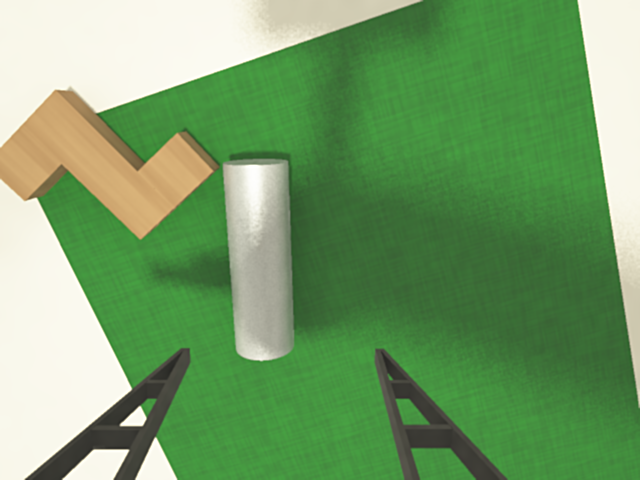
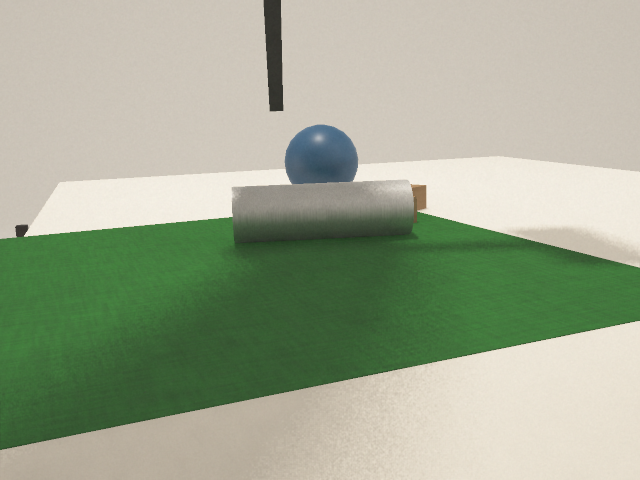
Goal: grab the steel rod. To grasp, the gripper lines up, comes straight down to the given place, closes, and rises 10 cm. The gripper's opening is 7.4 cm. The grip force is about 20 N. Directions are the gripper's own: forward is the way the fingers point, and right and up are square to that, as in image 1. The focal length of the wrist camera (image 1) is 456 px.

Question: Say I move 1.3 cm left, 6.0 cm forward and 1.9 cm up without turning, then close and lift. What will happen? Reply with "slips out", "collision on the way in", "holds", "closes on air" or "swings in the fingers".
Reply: holds

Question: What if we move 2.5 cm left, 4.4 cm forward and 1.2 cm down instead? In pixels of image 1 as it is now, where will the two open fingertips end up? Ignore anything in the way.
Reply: [162, 332] and [311, 332]

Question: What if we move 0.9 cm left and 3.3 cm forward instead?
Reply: [189, 318] and [346, 319]

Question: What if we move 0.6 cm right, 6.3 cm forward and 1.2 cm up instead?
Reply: [230, 273] and [371, 273]

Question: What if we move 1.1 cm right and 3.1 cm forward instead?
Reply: [230, 320] and [388, 321]
